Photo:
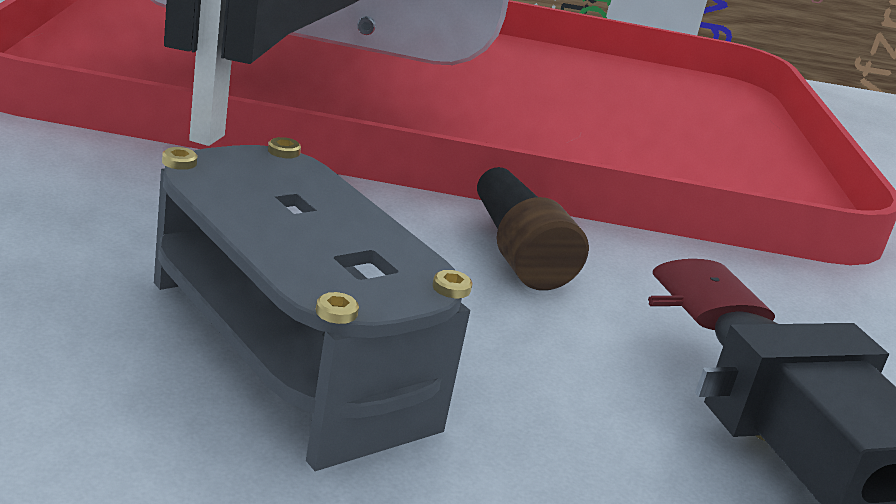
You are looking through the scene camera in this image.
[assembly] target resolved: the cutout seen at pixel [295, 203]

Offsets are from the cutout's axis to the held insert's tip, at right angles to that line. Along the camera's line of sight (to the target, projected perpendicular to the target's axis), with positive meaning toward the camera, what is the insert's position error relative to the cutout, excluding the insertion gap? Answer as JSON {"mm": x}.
{"mm": -25.7}
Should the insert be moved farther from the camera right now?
No
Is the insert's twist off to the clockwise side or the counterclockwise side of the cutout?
clockwise
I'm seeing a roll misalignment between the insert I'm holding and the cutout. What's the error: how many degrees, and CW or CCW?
53° CW
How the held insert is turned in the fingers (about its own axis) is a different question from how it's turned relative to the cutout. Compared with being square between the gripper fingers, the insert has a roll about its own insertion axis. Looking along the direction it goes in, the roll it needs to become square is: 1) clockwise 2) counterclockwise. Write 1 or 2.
2
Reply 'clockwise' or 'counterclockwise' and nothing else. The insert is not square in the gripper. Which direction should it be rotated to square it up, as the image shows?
counterclockwise
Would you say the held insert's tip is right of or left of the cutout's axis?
Left
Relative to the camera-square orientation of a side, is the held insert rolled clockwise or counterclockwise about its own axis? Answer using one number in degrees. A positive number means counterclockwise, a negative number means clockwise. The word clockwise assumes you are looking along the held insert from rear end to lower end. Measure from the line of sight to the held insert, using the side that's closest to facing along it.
-25
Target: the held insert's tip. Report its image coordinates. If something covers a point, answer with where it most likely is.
[207, 137]
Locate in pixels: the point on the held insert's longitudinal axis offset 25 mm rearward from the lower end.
[217, 17]
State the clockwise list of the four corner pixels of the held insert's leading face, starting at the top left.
[189, 140], [205, 129], [224, 135], [208, 145]
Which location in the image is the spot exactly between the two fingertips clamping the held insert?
[210, 18]
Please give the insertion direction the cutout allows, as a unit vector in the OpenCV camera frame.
[-0.18, 0.88, 0.45]
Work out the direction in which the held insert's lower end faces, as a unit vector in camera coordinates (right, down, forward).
[-0.18, 0.88, 0.45]
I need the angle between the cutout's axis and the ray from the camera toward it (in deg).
65 degrees
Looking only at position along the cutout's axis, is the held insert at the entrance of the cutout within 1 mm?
Yes
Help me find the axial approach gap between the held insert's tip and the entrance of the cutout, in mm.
0.1 mm
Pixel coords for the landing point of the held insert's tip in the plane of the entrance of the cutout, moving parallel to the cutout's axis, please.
[207, 138]
